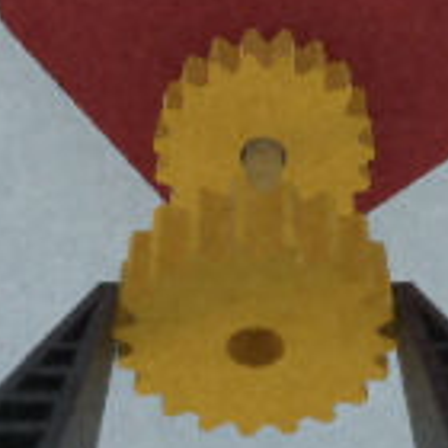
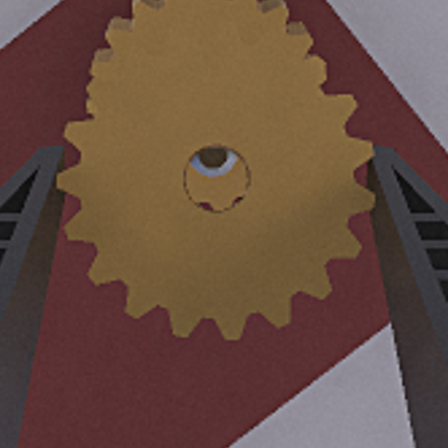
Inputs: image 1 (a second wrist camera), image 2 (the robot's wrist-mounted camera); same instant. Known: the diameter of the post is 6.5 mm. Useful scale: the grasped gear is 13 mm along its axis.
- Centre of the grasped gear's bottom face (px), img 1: (255, 278)
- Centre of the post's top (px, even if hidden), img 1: (258, 264)
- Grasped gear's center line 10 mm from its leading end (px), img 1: (255, 331)
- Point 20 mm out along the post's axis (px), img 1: (254, 339)
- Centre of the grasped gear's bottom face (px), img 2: (216, 179)
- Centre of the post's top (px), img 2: (213, 154)
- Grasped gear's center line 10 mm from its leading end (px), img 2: (216, 178)
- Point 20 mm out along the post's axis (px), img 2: (217, 193)
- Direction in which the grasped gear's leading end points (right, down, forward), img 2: [0.00, 0.12, 0.99]
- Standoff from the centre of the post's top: 6.9 mm
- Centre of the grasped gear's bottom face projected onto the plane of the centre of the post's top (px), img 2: (215, 166)
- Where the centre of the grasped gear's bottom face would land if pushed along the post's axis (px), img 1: (256, 254)
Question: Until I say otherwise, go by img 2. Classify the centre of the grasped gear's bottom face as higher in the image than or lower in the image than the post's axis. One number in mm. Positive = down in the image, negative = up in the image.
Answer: +1.6
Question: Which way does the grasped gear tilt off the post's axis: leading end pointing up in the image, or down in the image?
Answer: Down
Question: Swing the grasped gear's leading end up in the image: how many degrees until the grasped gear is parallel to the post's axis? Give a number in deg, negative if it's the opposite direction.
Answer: +15
